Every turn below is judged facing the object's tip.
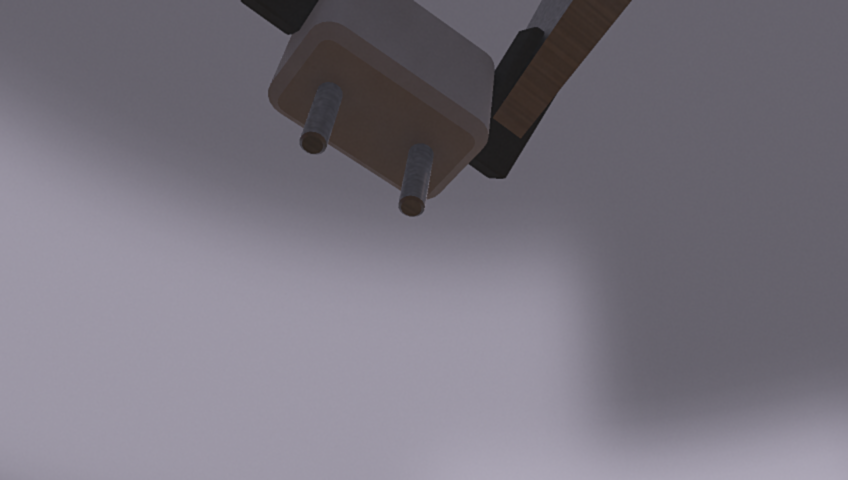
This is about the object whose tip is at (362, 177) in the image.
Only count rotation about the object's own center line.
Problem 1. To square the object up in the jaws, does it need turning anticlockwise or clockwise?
Clockwise
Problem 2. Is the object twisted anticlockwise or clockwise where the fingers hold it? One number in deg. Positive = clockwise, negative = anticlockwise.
-2
